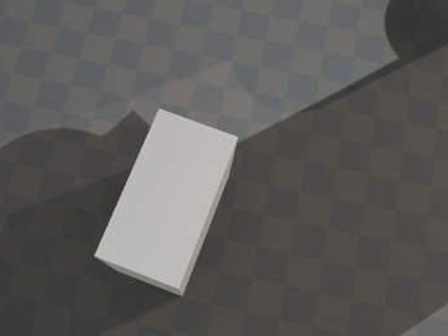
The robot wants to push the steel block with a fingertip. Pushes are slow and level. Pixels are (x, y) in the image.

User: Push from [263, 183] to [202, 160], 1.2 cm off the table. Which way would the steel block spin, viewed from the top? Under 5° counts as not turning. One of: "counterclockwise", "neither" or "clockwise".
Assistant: counterclockwise
